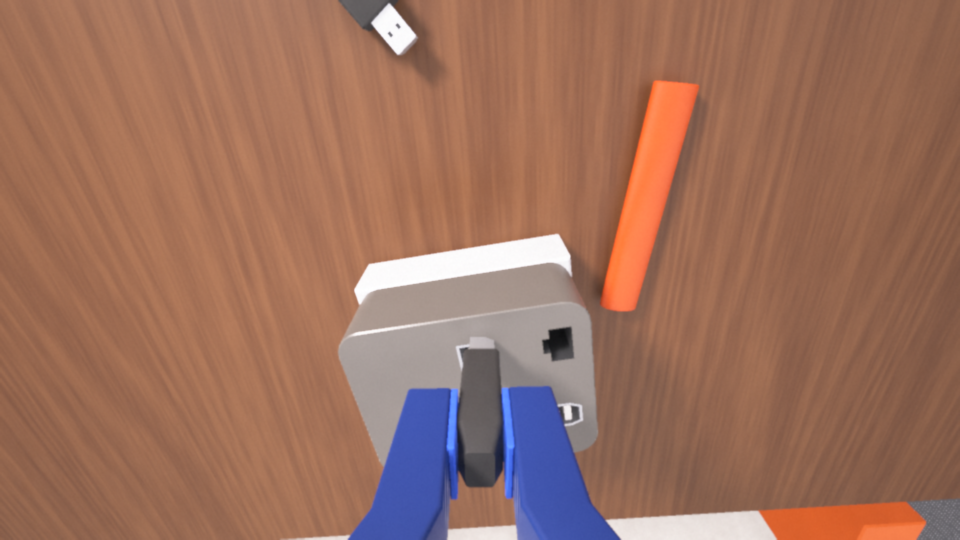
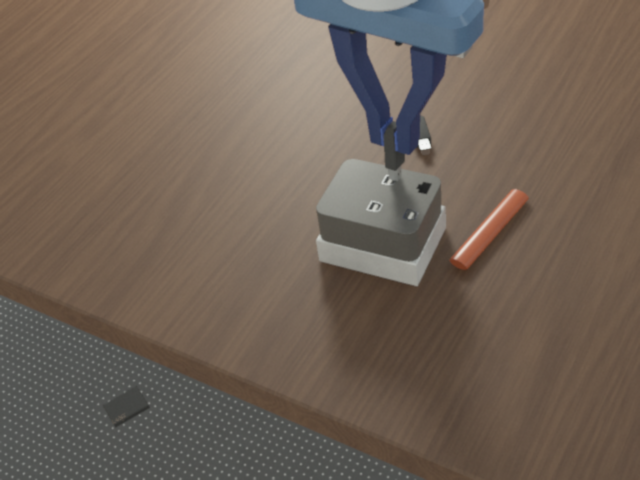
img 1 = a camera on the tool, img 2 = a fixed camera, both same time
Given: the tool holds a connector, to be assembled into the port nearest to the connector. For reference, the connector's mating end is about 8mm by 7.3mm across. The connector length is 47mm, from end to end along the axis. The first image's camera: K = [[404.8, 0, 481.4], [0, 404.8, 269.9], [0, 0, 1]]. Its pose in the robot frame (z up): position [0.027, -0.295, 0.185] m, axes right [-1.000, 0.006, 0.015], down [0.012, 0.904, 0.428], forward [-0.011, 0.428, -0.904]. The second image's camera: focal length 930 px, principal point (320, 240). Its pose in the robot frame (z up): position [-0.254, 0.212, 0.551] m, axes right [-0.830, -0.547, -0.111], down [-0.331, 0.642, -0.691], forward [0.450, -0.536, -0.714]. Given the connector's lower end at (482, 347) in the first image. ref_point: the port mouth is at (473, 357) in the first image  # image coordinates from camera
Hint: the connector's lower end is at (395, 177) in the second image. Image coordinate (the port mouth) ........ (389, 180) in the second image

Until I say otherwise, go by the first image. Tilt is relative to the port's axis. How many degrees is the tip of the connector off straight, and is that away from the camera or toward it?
5.3°, away from the camera
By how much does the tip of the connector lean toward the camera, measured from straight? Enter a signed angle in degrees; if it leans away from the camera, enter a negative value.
-5.3°
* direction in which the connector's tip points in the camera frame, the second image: [0.08, 0.76, 0.65]
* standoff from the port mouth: 0.6 mm
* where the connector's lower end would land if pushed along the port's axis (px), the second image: (395, 178)
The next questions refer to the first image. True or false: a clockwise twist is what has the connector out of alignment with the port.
True
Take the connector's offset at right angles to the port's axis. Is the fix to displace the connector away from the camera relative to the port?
Yes
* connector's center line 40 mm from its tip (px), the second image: (393, 133)
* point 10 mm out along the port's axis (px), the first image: (473, 378)
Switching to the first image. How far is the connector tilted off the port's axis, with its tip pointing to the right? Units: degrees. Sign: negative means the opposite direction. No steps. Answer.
1.5
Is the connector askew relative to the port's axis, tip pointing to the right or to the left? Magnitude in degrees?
right, 1.5°
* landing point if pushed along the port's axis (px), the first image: (482, 346)
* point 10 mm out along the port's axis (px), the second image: (388, 170)
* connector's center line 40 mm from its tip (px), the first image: (480, 444)
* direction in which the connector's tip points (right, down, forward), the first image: [0.01, -0.34, 0.94]
